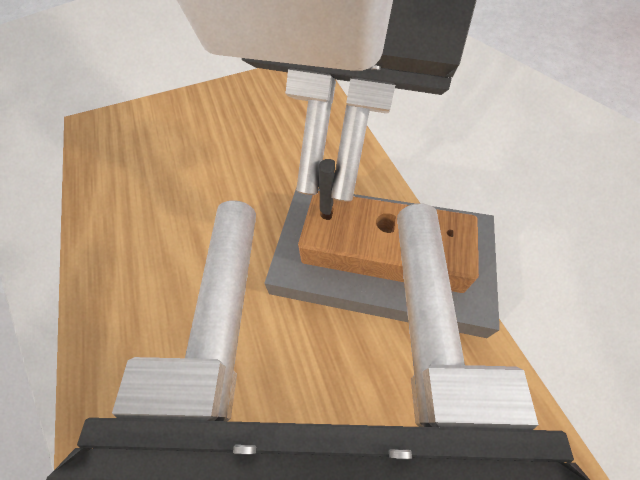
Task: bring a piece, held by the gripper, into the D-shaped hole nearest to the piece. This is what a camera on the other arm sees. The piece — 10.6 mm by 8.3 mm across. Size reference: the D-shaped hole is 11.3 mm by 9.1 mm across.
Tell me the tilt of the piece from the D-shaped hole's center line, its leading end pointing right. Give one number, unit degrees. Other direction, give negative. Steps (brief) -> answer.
Leading end at [327, 208]
30 mm back along its center line: [328, 179]
If it were straight, that would be at [326, 178]
The difference has a component of 1.3 px right
At about 1.69 px/mm, that's 1.3 / 1.69 = 0.8 mm
Its upper end leans asin(0.8 / 30) = 2° that way, so its leading end points left
Final answer: -2

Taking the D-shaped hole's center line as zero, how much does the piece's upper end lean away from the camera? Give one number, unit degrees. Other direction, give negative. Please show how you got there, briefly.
Leading end at [327, 208]
30 mm back along its center line: [328, 179]
If it were straight, that would be at [326, 178]
The difference has a component of 0.3 px toward the camera
At about 1.29 px/mm, that's 0.3 / 1.29 = 0.2 mm
Its upper end leans asin(0.2 / 30) = 0° that way
Final answer: 0
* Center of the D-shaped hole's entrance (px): [327, 213]
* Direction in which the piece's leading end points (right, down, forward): [0.01, 0.51, 0.86]
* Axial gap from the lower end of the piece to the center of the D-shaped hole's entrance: 6.2 mm
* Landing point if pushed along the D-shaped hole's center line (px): [327, 214]
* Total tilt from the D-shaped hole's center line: 1°
